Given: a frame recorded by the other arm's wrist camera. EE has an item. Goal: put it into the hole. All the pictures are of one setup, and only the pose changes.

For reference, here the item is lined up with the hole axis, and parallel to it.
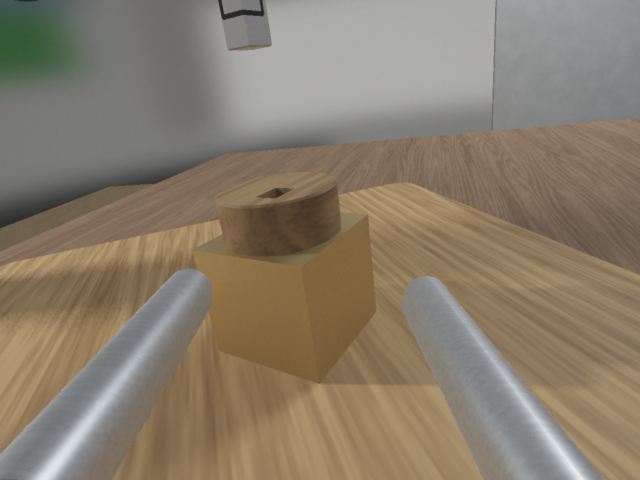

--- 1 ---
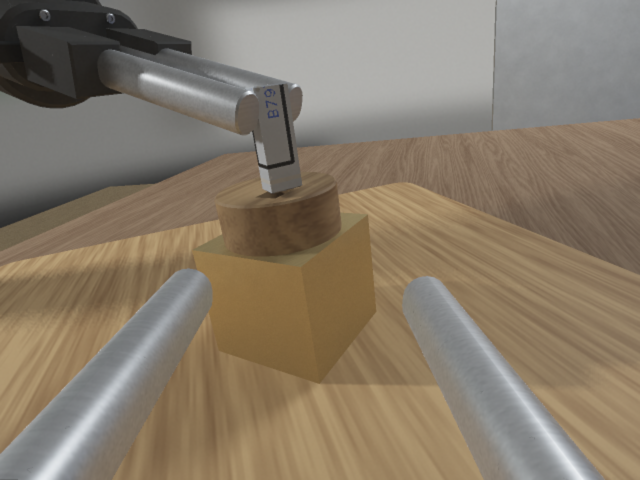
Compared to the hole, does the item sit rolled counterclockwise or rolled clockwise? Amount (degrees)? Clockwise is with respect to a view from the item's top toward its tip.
30 deg clockwise
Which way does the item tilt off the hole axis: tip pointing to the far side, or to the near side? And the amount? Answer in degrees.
0 deg
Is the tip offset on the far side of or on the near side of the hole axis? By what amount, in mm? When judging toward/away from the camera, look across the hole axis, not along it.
2.5 mm to the near side
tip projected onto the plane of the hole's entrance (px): [283, 193]
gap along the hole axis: 2.2 mm

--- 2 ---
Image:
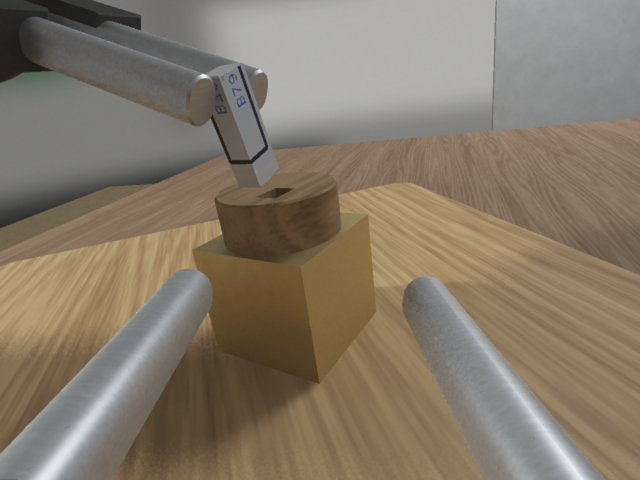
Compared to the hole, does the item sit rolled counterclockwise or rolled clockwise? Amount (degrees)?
3 deg counterclockwise
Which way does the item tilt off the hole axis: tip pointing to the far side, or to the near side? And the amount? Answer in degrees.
12 deg to the far side
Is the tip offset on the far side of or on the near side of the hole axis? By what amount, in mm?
13.8 mm to the near side
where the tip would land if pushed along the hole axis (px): [264, 203]
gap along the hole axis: 10.4 mm
